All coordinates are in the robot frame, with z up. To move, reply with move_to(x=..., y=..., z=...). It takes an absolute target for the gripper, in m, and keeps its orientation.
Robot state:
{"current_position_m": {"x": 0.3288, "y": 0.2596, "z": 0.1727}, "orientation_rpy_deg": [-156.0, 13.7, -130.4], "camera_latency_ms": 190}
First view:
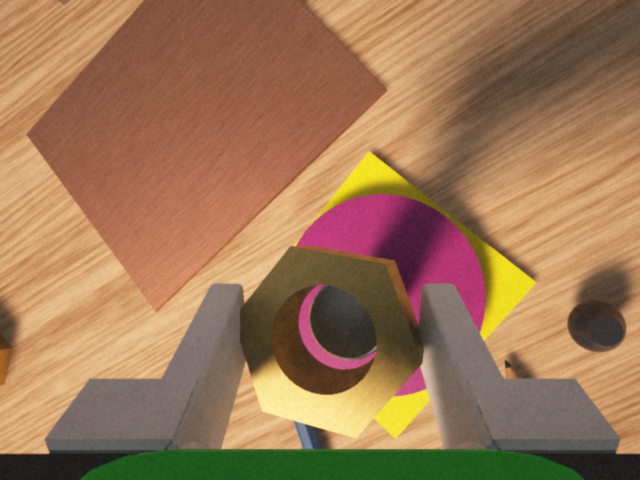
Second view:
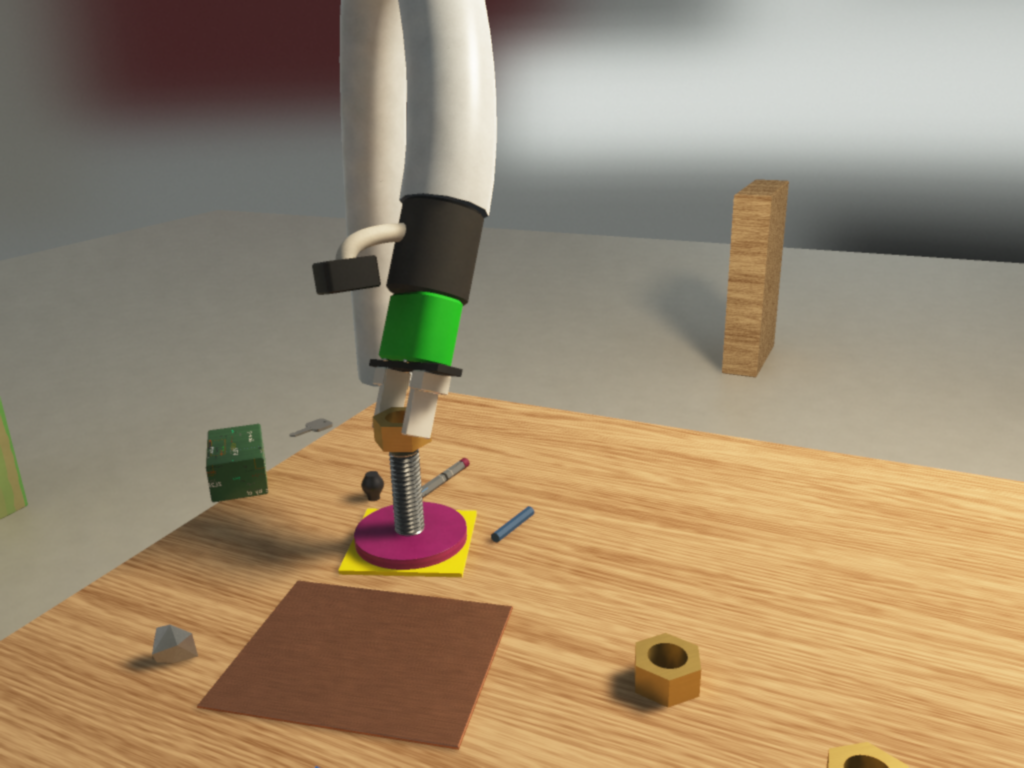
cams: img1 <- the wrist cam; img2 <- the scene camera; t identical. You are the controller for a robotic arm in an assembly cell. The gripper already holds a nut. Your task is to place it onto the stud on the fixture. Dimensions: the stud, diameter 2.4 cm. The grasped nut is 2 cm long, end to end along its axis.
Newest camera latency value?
190 ms
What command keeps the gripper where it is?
move_to(x=0.3288, y=0.2596, z=0.1727)
